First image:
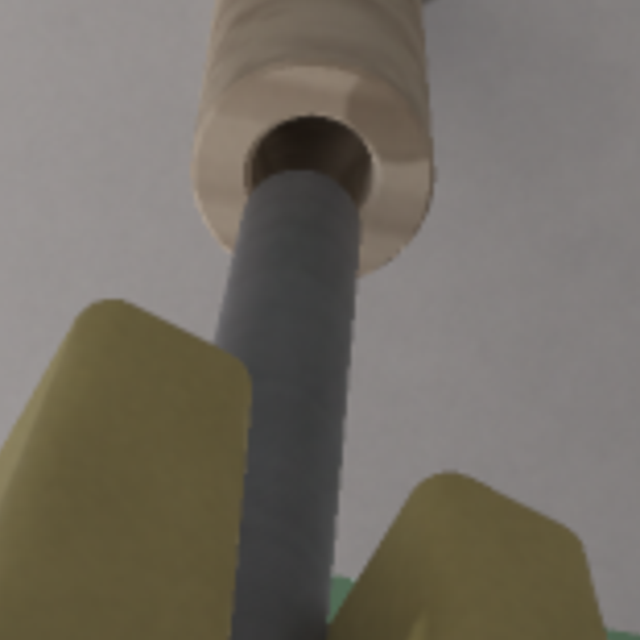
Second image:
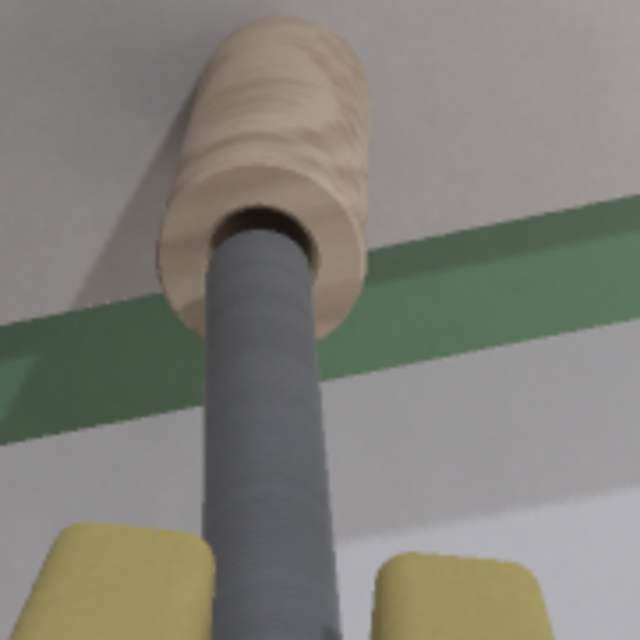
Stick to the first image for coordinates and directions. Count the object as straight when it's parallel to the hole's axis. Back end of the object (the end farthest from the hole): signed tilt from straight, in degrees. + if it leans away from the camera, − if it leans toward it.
-7°
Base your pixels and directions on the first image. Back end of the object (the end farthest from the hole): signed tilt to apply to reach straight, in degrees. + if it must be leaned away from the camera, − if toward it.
7°
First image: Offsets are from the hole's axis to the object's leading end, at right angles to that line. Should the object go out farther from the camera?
No
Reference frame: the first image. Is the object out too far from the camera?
Yes
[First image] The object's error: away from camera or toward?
Away from the camera.
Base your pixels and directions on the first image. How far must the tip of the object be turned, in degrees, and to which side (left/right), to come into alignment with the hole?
2 degrees, left
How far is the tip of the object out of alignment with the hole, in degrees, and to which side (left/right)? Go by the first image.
2 degrees, right
